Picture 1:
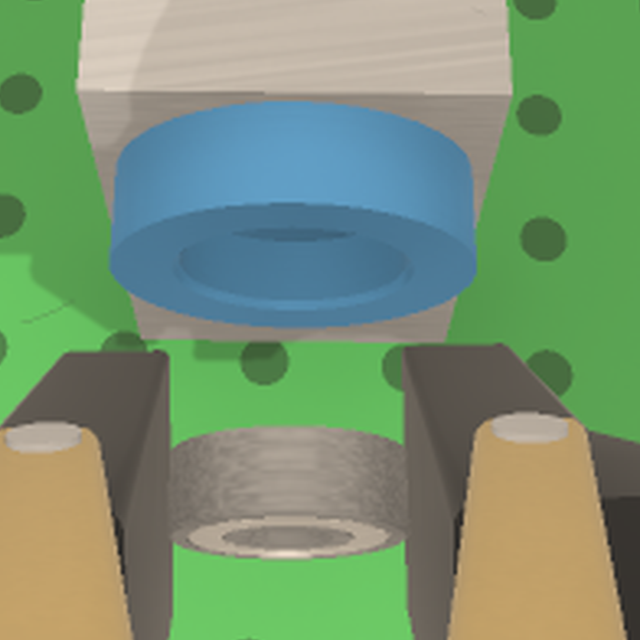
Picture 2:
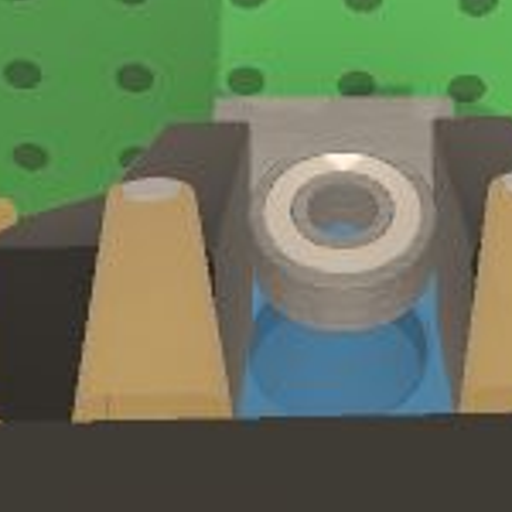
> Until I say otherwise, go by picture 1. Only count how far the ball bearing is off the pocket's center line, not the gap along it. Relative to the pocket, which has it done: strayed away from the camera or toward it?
toward
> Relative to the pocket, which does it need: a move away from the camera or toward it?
away
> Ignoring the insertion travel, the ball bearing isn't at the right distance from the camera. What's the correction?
Move it farther from the camera.
